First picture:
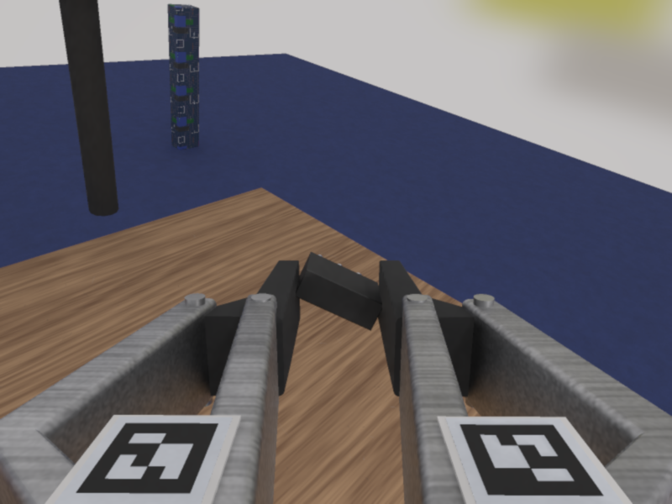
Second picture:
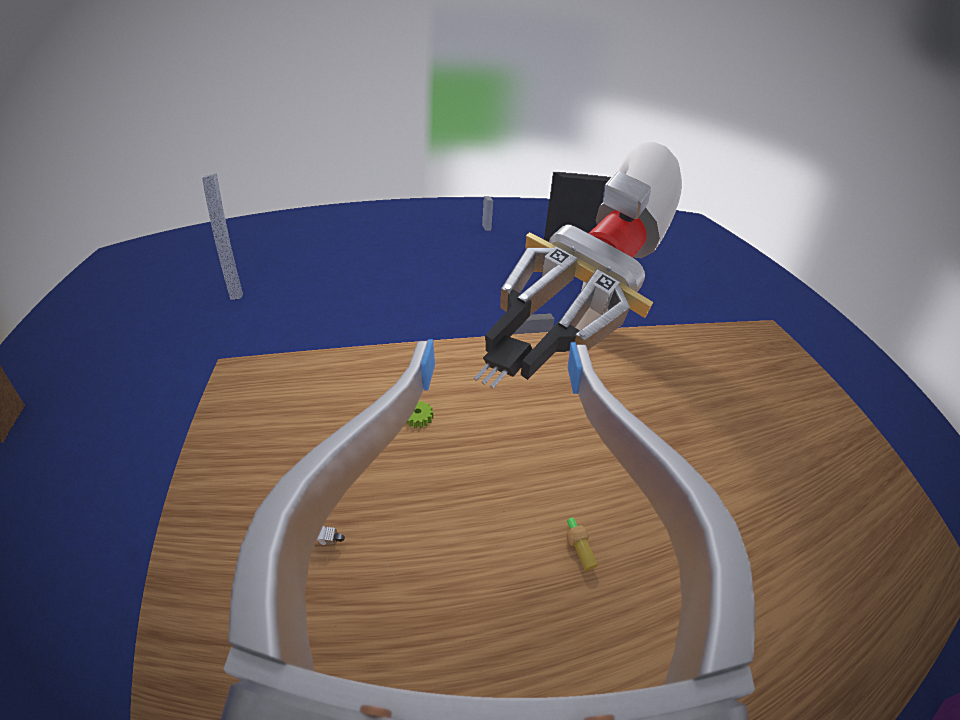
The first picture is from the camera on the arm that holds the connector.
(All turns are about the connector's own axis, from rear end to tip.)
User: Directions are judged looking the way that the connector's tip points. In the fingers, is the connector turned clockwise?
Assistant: Yes
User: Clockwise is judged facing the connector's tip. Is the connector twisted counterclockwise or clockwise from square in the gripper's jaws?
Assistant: Counterclockwise
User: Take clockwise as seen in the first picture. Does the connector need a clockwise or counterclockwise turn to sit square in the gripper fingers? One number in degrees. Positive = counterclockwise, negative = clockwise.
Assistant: +26
